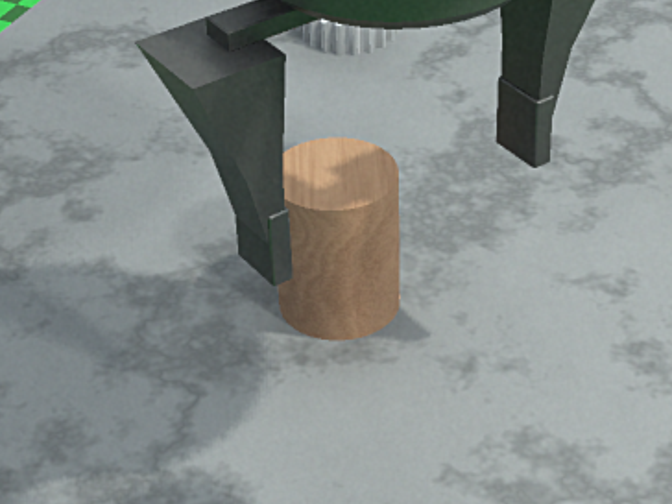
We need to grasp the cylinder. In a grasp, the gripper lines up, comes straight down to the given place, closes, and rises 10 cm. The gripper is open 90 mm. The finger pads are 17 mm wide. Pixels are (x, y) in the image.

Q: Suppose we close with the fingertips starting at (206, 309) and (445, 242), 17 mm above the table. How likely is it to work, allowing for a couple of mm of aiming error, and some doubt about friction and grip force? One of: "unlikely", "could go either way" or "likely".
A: likely
